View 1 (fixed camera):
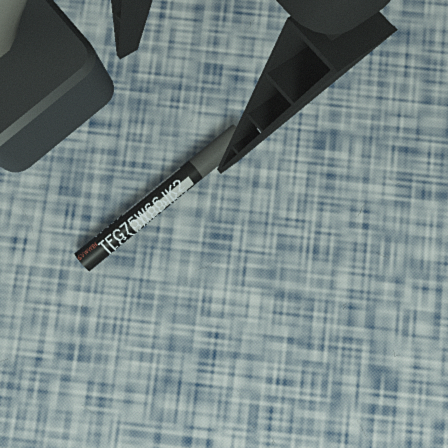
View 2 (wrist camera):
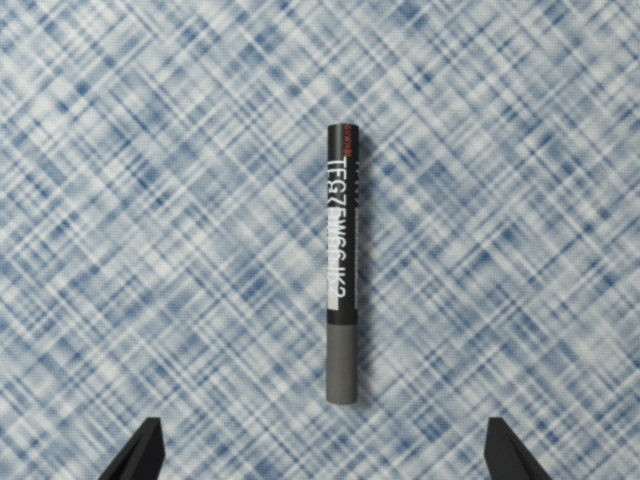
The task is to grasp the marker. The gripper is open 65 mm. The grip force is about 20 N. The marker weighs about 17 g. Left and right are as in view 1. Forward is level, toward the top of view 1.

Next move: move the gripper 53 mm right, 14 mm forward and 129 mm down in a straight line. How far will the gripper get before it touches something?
All the way
